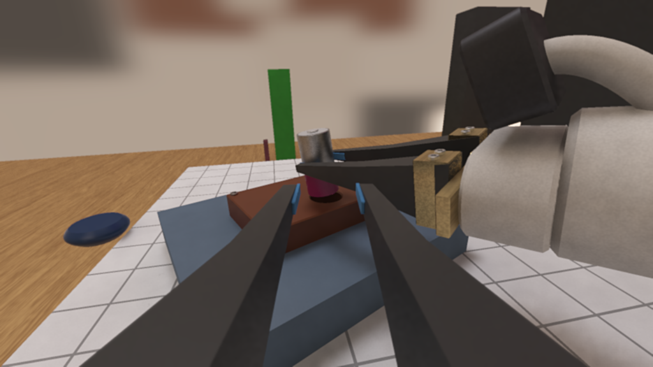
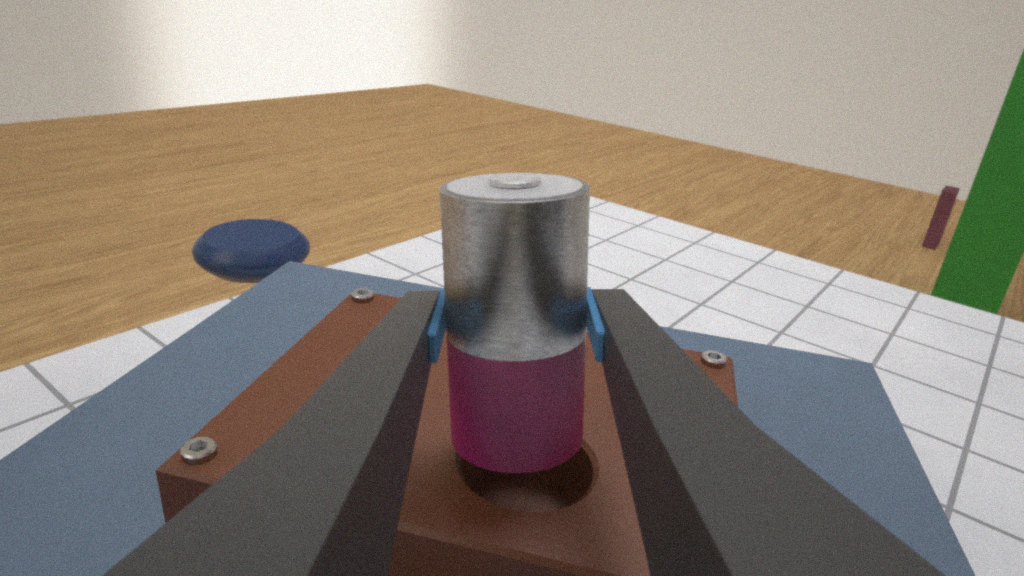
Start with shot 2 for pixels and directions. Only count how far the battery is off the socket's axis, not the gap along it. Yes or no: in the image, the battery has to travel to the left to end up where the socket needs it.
No

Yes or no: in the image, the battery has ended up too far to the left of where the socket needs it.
Yes

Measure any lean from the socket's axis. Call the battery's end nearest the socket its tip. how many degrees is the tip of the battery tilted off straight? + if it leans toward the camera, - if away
+5.2°

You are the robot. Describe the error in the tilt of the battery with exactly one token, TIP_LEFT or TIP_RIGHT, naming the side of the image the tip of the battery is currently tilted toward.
TIP_RIGHT

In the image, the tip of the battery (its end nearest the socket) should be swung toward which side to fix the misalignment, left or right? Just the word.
left

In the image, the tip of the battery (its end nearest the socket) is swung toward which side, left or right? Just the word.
right
